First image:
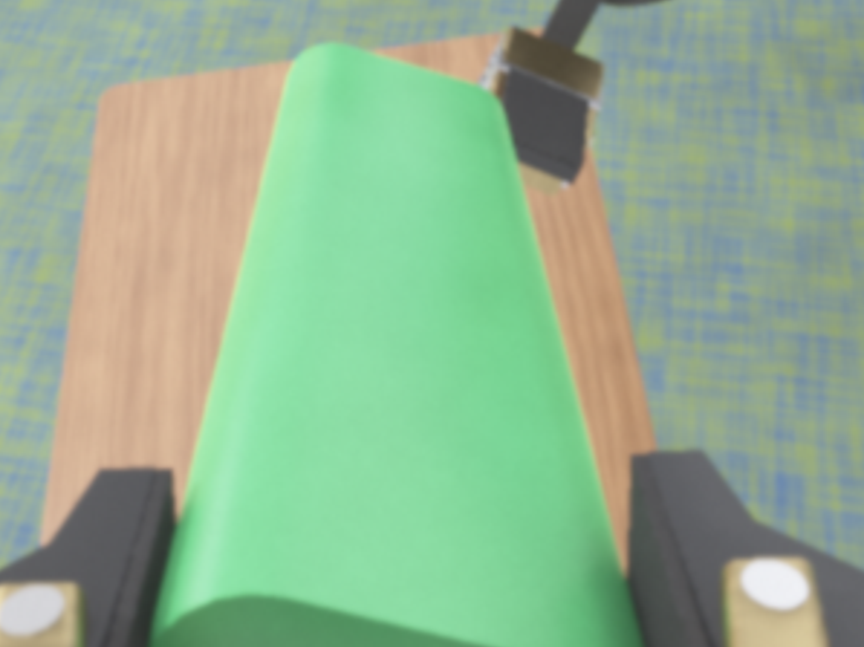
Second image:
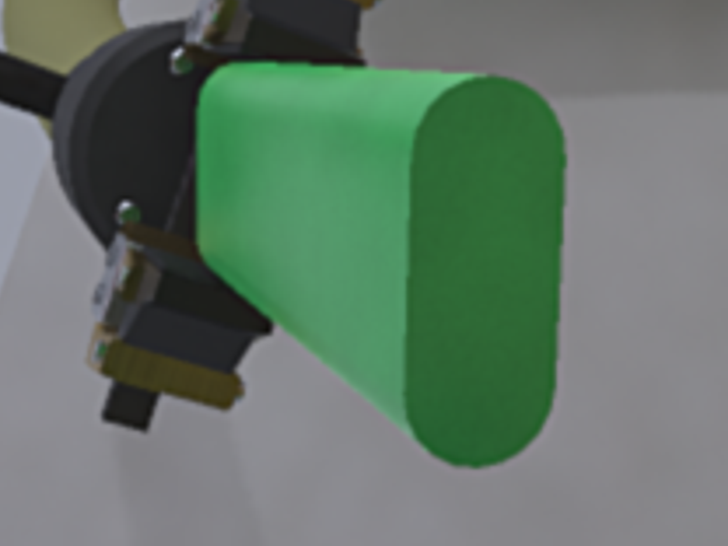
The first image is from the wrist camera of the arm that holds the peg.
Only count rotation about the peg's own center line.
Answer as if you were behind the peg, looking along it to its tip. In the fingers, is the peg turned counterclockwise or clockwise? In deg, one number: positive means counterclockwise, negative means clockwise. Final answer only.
-19

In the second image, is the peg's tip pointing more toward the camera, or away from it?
Toward
